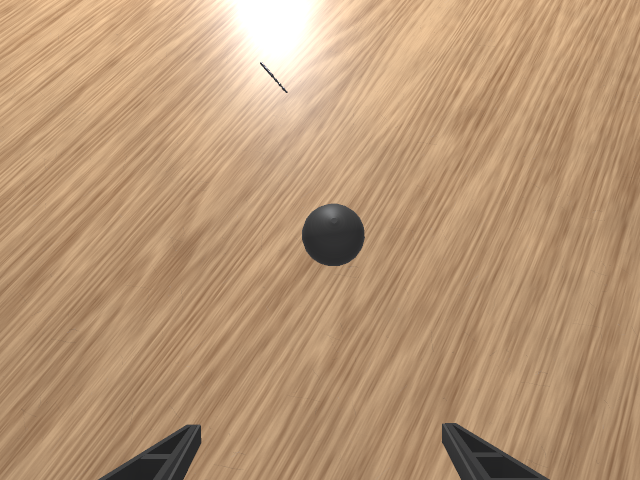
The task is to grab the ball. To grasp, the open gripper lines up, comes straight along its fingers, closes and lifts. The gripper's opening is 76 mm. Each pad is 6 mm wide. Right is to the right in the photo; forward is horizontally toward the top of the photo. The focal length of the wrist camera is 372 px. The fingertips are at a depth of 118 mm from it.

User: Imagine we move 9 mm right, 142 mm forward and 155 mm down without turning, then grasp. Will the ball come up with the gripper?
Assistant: Yes.

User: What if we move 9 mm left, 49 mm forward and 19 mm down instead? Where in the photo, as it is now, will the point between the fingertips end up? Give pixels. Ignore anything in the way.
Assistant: (298, 299)

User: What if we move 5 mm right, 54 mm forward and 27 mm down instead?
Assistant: (333, 291)
